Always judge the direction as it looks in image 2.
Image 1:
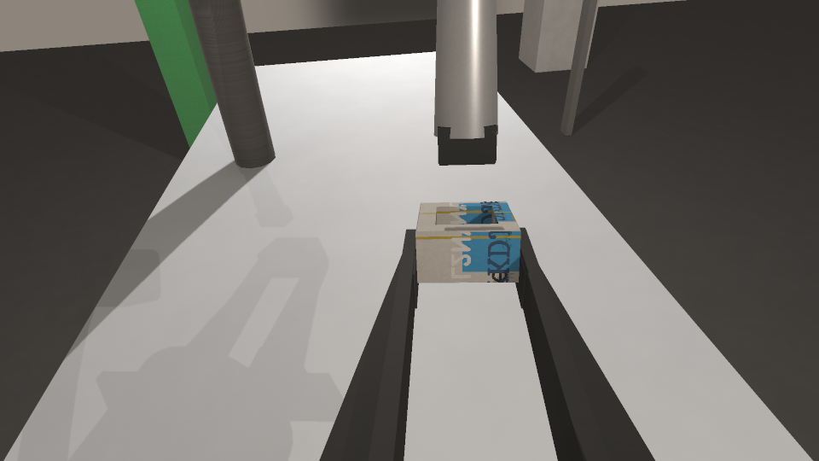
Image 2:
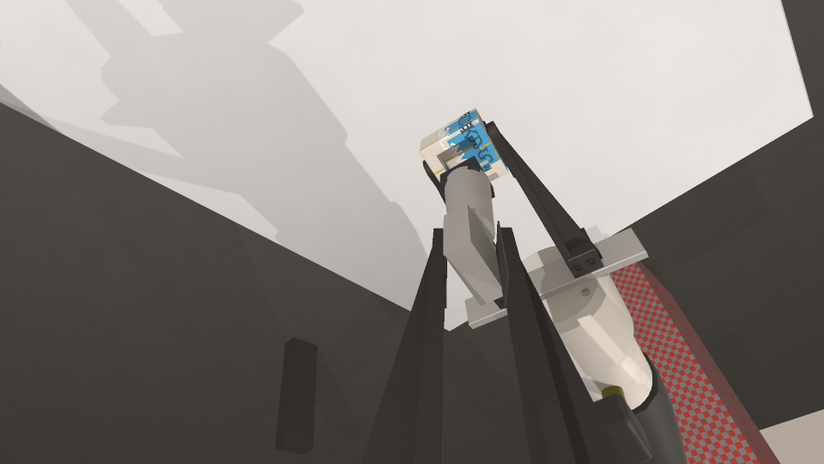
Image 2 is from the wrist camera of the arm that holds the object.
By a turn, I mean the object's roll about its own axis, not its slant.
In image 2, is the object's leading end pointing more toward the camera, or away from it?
Away
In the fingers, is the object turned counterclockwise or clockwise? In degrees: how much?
30° counterclockwise
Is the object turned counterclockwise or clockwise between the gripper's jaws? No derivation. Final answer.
Counterclockwise
